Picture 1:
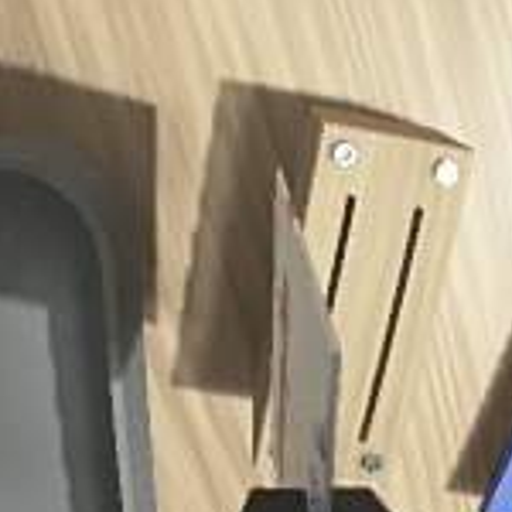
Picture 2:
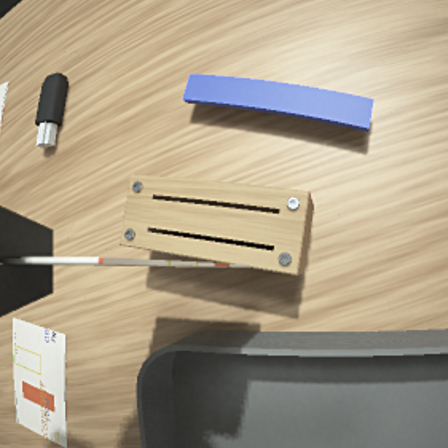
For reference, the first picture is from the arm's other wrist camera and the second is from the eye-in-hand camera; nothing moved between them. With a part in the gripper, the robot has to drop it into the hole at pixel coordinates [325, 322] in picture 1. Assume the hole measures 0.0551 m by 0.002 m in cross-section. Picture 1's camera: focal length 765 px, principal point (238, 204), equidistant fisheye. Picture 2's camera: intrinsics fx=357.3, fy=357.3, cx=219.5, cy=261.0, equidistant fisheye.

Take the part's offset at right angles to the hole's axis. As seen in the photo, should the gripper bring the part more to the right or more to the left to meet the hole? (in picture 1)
It should bring it more to the right.

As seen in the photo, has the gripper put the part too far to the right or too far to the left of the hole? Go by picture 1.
It has put it too far to the left.

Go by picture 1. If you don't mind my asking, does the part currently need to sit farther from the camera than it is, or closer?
farther

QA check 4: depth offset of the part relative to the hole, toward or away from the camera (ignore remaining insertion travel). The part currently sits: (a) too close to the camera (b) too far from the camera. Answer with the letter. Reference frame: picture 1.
a

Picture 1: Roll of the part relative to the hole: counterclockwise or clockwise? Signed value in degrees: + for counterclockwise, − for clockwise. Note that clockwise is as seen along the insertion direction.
9

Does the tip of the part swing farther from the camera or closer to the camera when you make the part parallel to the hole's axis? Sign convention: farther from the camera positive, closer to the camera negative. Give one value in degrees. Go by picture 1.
0
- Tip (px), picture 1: (275, 305)
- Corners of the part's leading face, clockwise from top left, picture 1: (275, 176), (280, 176), (274, 420), (270, 420)
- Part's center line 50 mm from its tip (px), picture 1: (293, 429)
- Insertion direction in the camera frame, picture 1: [0.02, -0.22, 0.98]
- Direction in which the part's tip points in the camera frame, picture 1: [0.00, -0.21, 0.98]
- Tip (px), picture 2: (181, 265)
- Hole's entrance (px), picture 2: (206, 238)
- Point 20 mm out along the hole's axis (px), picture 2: (187, 234)
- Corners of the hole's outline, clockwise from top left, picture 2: (148, 227), (273, 245), (272, 250), (147, 231)
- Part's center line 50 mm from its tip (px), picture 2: (102, 263)
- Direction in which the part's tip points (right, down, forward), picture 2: [0.31, 0.02, 0.95]
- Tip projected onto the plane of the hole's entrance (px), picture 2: (190, 265)
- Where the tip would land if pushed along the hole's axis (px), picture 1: (274, 290)

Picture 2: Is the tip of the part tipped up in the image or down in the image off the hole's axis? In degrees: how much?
Down, 1°

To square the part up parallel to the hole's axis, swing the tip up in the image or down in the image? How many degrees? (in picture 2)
Up, 1°
